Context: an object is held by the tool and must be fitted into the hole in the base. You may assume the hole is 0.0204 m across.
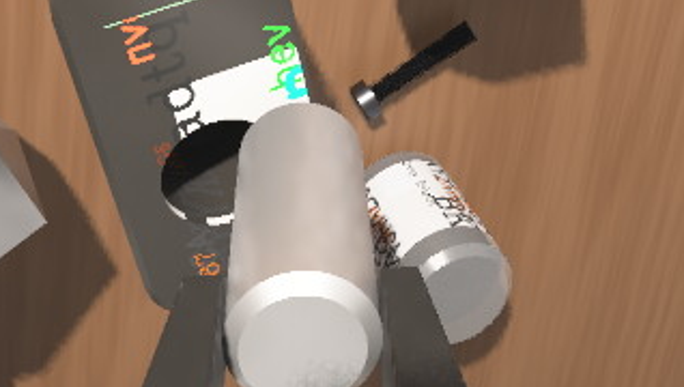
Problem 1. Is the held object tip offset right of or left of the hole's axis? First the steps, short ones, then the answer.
Tip at (300, 152), hole at (222, 172)
Gap along the axis ≈ 6.1 mm
Pushed straight in, it lands at (290, 132)
Its miss has a component of 78.6 px right
Scale that way ≈ 6.13 px/mm
Offset = 78.6 / 6.13 = 12.8 mm
So: Right
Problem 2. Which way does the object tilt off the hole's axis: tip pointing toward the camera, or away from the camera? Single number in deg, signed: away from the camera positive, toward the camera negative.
11
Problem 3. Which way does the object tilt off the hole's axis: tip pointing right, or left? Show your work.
Tip at (300, 152)
50 mm back along its center line: (303, 349)
If it were straight, that would be at (411, 366)
The difference has a component of 92.2 px left
At about 8.25 px/mm, that's 92.2 / 8.25 = 11.2 mm
Its tail end leans asin(11.2 / 50) = 13° that way, so its tip points right
So: Right
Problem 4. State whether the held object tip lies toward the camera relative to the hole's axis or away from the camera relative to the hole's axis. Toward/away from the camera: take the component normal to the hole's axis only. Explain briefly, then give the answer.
Tip at (300, 152), hole at (222, 172)
Gap along the axis ≈ 6.1 mm
Pushed straight in, it lands at (290, 132)
Its miss has a component of 6.2 px toward the camera
Scale that way ≈ 4.89 px/mm
Offset = 6.2 / 4.89 = 1.3 mm
So: Toward
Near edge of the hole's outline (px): (200, 126)
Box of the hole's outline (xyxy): [161, 119, 281, 224]
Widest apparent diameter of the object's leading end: 97 px
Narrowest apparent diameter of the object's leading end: 86 px
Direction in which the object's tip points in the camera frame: [-0.10, -0.28, 0.95]
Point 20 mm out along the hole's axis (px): (252, 246)
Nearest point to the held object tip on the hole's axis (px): (231, 193)
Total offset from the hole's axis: 12.9 mm
